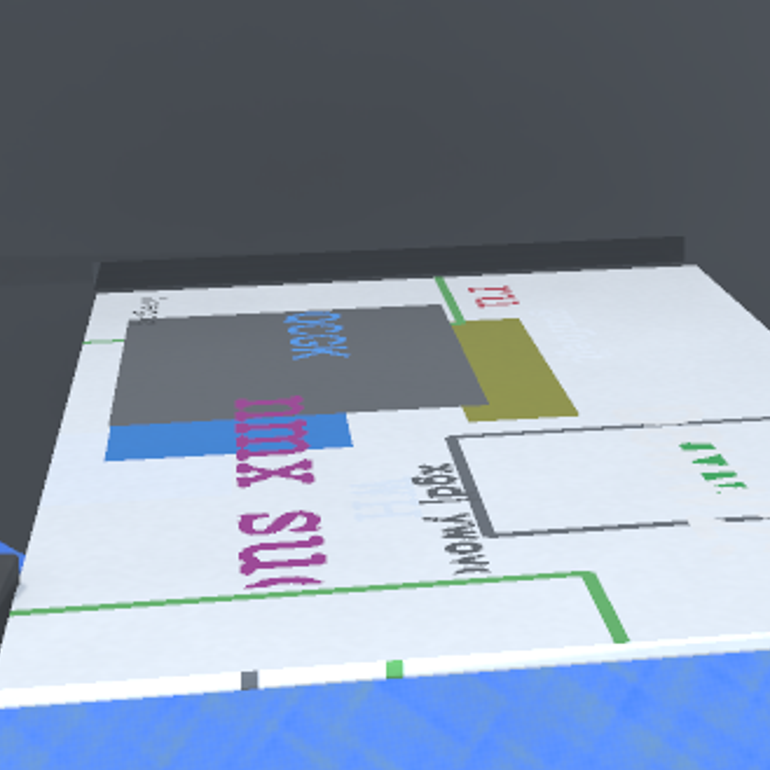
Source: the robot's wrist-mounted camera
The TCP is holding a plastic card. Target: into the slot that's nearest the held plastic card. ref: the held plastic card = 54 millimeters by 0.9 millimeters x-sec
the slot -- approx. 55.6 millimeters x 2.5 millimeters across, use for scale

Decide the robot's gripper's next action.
It's lined up and straight, so slide it straight in.
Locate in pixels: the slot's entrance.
x=395, y=262
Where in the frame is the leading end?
x=403, y=283
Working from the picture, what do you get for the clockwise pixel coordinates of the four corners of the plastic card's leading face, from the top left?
x=113, y=292, x=680, y=265, x=681, y=275, x=113, y=302
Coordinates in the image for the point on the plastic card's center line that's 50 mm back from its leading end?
x=470, y=444
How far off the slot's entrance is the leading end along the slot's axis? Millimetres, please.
Can't tell exactly when looking along the axis: probably 5 to 26 mm. A side view would help.
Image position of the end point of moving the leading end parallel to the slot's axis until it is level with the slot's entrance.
x=395, y=265
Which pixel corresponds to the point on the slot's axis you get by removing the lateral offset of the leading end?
x=403, y=279
